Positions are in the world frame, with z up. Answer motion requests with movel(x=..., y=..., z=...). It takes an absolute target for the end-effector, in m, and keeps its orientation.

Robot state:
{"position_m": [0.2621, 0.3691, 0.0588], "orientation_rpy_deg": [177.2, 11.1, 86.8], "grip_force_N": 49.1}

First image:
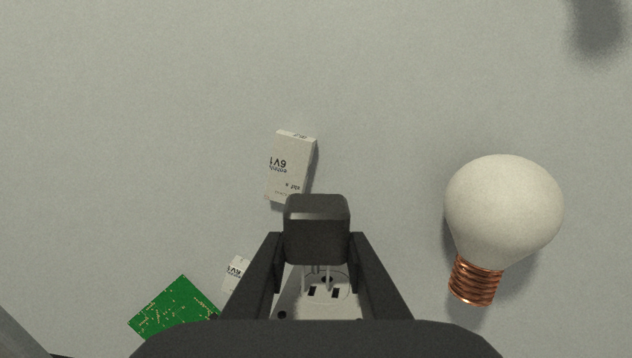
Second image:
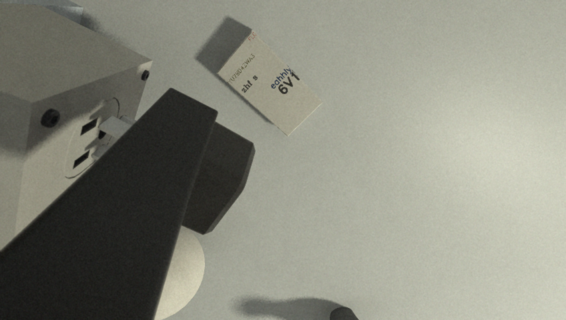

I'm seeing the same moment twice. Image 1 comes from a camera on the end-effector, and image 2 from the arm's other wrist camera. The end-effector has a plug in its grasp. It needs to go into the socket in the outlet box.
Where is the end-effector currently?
[0.2621, 0.3691, 0.0588]
